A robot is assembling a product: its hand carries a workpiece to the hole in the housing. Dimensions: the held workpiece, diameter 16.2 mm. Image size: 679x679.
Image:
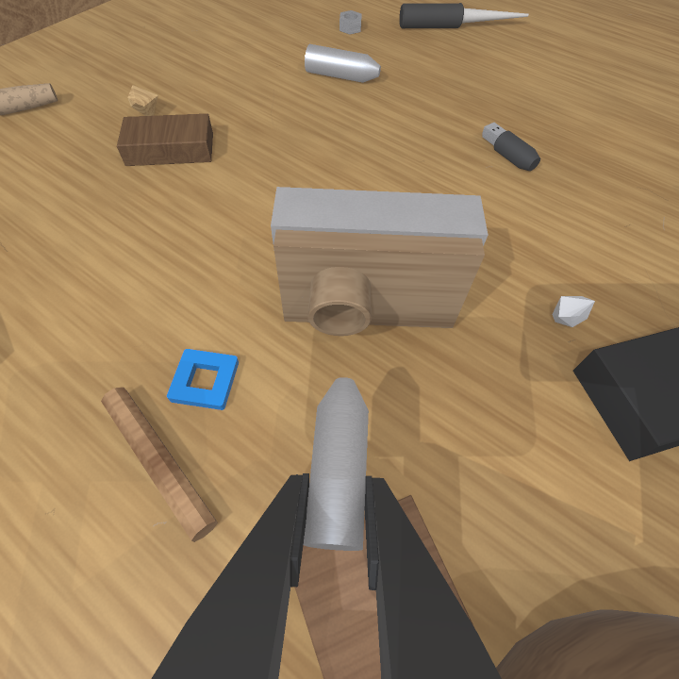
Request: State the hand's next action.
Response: Swing the workpiece's rear end 2° to the right and 2° nearer to the camera, pivoting on its tip. Shift the workpiece 2.7 mm to the left and 7.9 mm further from the camera. Then slide it straight in.
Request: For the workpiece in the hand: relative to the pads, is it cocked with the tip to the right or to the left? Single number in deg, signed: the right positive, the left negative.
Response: 2
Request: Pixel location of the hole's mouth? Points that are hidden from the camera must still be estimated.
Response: [339, 319]
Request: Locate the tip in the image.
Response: [344, 381]
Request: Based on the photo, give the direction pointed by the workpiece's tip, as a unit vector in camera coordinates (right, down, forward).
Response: [0.07, -0.87, 0.49]
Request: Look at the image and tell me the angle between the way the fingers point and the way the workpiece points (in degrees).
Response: 41°
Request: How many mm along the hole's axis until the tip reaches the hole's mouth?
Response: 29.5 mm
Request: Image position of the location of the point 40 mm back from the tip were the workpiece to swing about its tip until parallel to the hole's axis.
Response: [340, 510]
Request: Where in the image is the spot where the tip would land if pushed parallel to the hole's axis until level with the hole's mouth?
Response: [347, 307]
